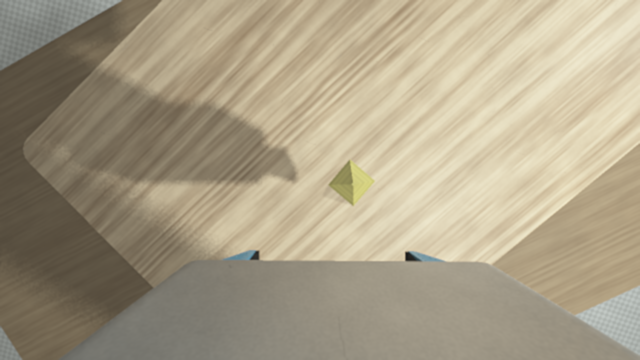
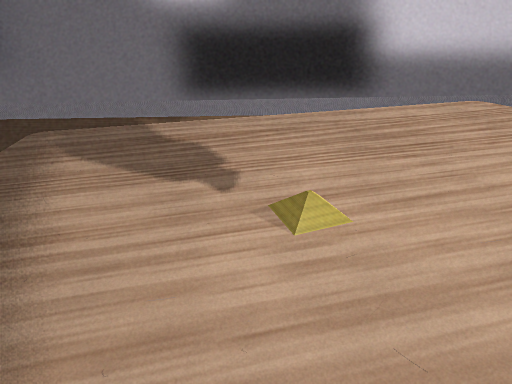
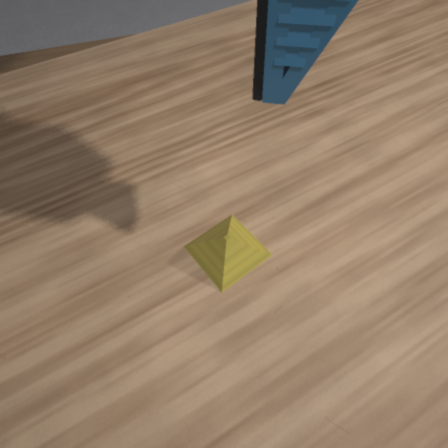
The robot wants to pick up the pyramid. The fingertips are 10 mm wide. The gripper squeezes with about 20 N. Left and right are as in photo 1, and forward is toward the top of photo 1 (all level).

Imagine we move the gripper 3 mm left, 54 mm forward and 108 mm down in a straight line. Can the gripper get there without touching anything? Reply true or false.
true
